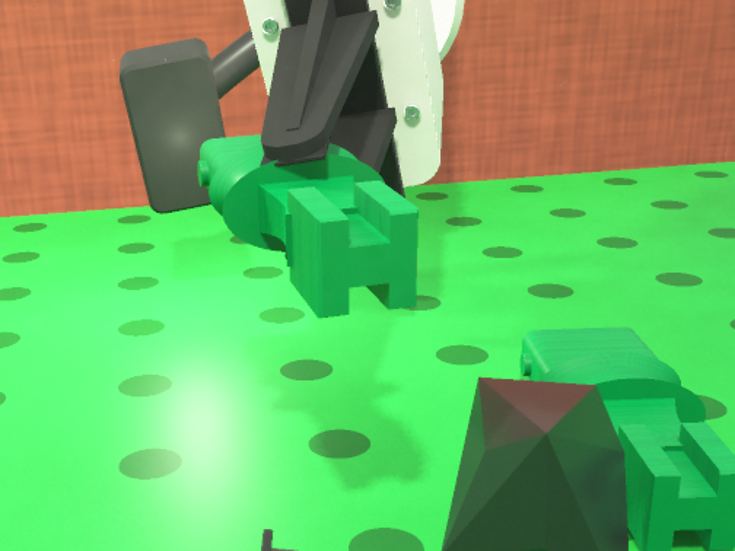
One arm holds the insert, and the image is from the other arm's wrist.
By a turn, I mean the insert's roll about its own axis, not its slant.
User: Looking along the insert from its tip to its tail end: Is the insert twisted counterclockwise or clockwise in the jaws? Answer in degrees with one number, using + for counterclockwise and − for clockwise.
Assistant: -14

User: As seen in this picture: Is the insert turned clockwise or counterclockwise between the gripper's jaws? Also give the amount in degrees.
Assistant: Clockwise, 14°

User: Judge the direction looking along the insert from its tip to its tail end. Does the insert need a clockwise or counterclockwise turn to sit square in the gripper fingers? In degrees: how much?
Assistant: Counterclockwise, 14°

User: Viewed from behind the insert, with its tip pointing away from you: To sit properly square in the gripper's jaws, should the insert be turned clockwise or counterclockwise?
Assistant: Clockwise
